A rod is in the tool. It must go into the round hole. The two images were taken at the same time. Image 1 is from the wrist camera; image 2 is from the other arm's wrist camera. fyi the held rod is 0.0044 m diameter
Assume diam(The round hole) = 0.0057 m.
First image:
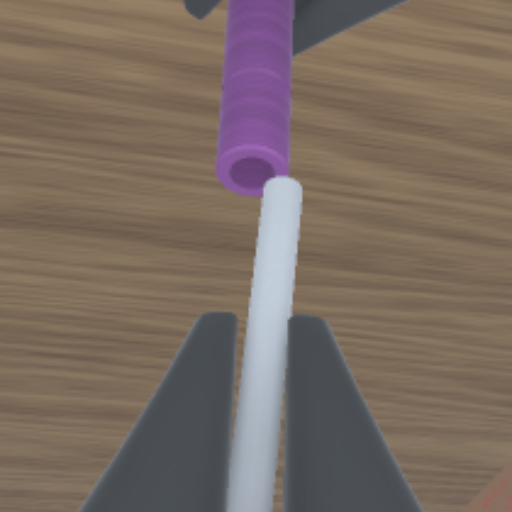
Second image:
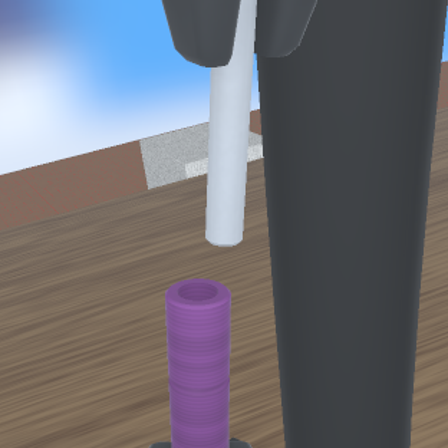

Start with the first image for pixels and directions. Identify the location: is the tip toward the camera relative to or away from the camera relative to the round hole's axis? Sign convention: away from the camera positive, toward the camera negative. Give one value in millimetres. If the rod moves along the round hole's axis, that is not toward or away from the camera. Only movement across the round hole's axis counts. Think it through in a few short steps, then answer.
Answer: The first image: tip at [283, 187], round hole at [252, 173]
The second image: tip at [223, 241], round hole at [197, 291]
Let g be the gap along the axis, d the offset away from the first image's camera, and s the offset to the right in the first image
s ≈ 3.8 mm
In the first image it looks 1.4 mm out along the axis: 0.73 g + 0.69 d - 0.01 s = 1.4
In the second image it looks 3.2 mm across the axis (right is positive): -0.62 d - 0.78 s = 3.2
Solving: g = 11.4 mm, d = -9.9 mm
So: -9.9
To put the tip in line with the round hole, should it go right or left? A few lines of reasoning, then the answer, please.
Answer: Tip at [283, 187], round hole at [252, 173]
Gap along the axis ≈ 11.2 mm
Pushed straight in, it lands at [285, 117]
Its miss has a component of 31.0 px right
Scale that way ≈ 8.28 px/mm
Offset = 31.0 / 8.28 = 3.7 mm
So: left
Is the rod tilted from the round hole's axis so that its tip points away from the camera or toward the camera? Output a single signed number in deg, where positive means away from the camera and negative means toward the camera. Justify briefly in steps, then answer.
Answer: Tip at [283, 187]
30 mm back along its center line: [258, 415]
If it were straight, that would be at [276, 414]
The difference has a component of 2.0 px away from the camera
At about 5.51 px/mm, that's 2.0 / 5.51 = 0.4 mm
Its back end leans asin(0.4 / 30) = 1° that way, so its tip points toward the camera
So: -1
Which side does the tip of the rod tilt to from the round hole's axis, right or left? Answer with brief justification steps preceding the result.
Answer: Tip at [283, 187]
30 mm back along its center line: [258, 415]
If it were straight, that would be at [276, 414]
The difference has a component of 18.0 px left
At about 10.27 px/mm, that's 18.0 / 10.27 = 1.8 mm
Its back end leans asin(1.8 / 30) = 3° that way, so its tip points right
So: right
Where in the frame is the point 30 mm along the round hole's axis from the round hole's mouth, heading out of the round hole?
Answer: [242, 373]
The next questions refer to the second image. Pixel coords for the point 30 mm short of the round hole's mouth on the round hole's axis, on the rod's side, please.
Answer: [194, 49]
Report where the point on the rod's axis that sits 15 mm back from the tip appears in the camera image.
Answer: [230, 104]
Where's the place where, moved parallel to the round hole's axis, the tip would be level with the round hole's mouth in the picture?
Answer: [223, 325]
